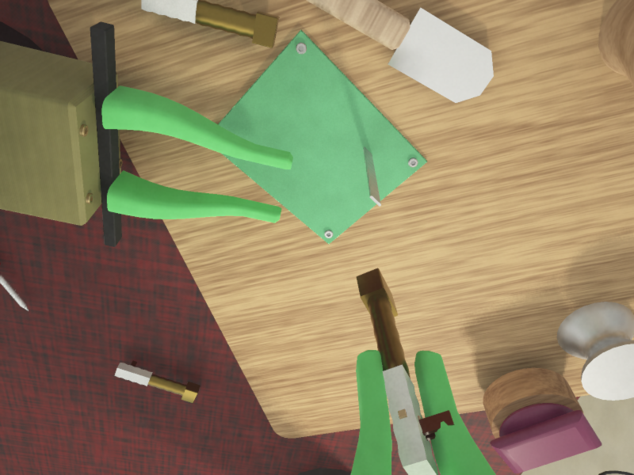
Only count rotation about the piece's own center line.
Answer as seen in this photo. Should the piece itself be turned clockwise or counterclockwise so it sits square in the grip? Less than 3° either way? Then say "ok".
Clockwise
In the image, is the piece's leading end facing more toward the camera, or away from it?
Away
